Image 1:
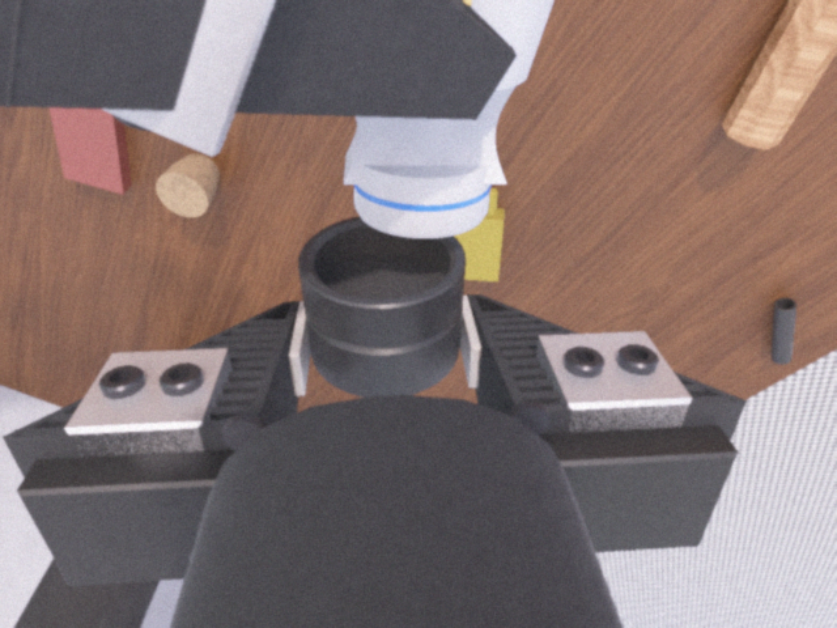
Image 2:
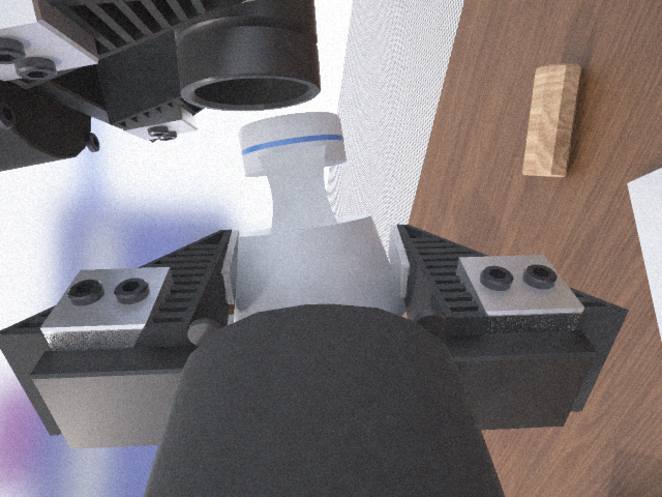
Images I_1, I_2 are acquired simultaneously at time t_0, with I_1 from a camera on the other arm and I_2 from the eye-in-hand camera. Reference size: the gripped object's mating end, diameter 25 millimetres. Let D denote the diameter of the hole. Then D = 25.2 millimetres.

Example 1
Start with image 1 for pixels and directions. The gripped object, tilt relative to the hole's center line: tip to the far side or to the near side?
Near side
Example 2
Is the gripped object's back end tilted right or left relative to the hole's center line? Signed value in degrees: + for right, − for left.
+1
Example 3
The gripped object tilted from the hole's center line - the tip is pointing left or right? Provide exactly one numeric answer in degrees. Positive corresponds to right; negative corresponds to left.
-1
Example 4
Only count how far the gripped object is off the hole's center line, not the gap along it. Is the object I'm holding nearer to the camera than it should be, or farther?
It's farther than it should be.
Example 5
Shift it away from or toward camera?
Toward
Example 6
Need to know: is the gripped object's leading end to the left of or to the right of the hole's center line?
Right
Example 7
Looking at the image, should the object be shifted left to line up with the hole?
Yes
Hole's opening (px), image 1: [382, 254]
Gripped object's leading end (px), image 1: [421, 209]
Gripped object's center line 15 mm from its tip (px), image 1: [423, 129]
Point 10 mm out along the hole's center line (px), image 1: [380, 205]
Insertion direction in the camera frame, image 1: [-0.01, 0.77, 0.63]
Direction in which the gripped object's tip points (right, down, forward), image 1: [-0.03, 0.82, 0.57]
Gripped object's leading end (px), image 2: [289, 123]
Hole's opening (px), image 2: [252, 96]
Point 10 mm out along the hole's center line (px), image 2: [256, 141]
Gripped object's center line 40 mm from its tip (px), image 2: [314, 284]
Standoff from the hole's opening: 5.1 mm
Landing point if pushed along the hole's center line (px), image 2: [287, 102]
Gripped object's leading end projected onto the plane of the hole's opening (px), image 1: [421, 232]
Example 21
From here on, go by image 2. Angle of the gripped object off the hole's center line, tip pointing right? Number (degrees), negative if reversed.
-5
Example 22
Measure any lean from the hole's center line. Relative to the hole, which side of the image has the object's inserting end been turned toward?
Left
